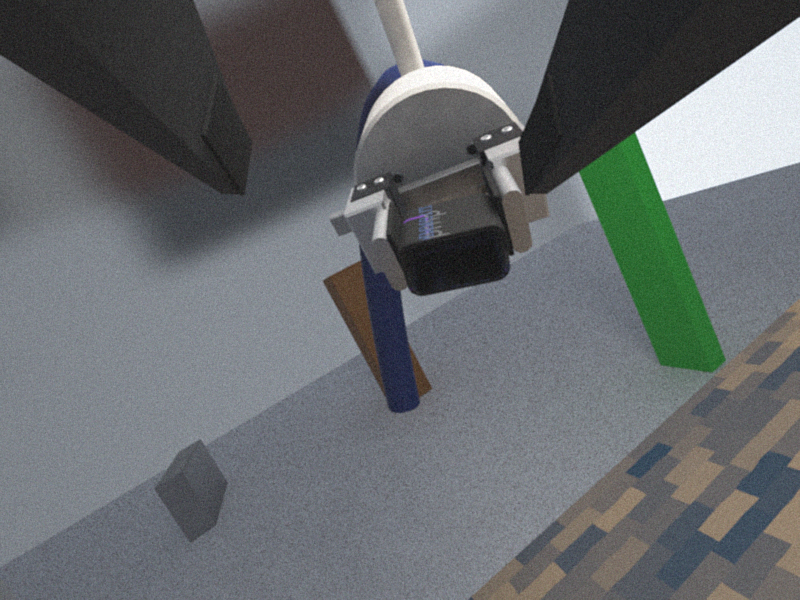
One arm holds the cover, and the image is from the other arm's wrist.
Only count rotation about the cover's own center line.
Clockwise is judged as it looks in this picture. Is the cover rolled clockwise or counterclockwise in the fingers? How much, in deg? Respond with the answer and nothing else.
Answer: clockwise, 6°
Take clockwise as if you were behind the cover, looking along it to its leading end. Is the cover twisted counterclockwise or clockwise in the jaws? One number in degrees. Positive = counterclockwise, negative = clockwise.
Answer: 6
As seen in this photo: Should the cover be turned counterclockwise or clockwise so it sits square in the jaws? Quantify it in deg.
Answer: counterclockwise, 6°
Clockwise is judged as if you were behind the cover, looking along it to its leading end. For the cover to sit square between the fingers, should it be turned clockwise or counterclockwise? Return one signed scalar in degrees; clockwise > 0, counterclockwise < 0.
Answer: 6
